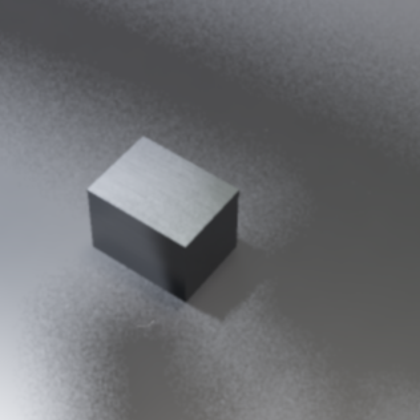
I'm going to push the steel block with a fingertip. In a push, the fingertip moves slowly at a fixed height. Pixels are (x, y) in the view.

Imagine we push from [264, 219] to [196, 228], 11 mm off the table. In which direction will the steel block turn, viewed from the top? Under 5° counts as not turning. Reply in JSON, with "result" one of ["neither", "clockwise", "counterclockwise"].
{"result": "clockwise"}
